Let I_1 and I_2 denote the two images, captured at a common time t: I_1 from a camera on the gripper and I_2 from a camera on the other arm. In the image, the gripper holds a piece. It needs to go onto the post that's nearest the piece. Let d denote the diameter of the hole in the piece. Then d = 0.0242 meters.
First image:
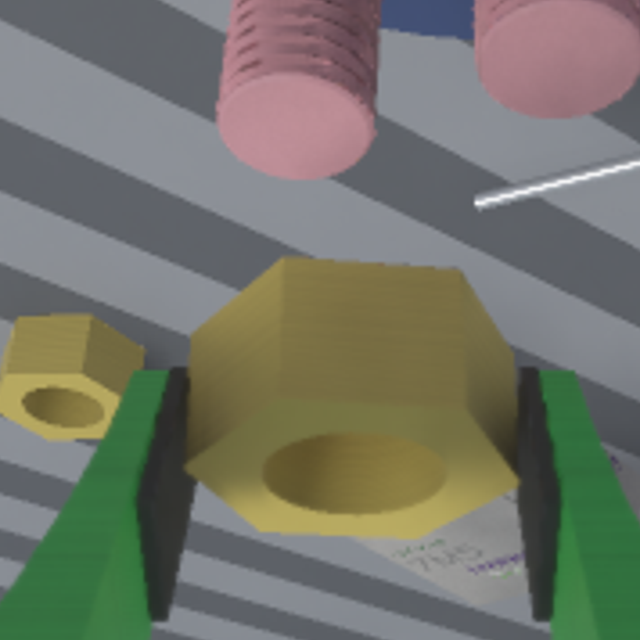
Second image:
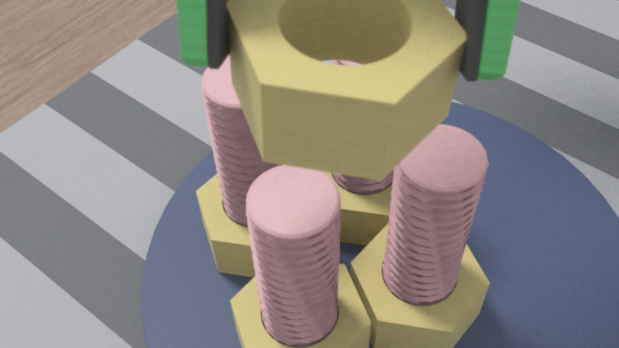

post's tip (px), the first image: (294,132)
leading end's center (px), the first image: (355,342)
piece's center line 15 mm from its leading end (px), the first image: (354,439)
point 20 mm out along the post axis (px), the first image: (284,240)
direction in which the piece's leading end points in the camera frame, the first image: [-0.01, -0.88, 0.48]
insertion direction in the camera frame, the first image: [0.04, -0.87, 0.49]
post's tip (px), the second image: (292,197)
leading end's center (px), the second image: (338,100)
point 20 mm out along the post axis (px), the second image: (289,142)
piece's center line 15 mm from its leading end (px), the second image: (343,43)
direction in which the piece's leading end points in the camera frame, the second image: [-0.03, 0.63, 0.78]
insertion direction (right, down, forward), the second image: [0.02, 0.64, 0.77]
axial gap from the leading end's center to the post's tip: 35 mm
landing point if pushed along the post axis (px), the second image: (336,205)
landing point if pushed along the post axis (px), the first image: (367,143)

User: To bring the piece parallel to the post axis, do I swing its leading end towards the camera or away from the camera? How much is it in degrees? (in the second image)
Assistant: 1° towards

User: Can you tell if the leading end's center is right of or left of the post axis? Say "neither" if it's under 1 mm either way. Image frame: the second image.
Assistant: right

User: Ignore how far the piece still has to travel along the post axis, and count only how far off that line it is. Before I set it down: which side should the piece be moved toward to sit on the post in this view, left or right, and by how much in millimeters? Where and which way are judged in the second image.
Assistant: Left, 11 millimeters

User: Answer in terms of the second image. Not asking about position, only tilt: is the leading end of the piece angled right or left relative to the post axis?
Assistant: left

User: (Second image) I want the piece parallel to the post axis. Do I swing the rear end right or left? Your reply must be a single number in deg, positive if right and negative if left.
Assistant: -3

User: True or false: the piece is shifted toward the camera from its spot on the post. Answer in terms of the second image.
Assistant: True

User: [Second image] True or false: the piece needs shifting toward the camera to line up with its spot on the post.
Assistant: False

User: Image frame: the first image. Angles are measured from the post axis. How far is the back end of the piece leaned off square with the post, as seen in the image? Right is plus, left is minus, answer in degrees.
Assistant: 3°

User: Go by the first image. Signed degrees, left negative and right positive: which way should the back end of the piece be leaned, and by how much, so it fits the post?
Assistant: -3°
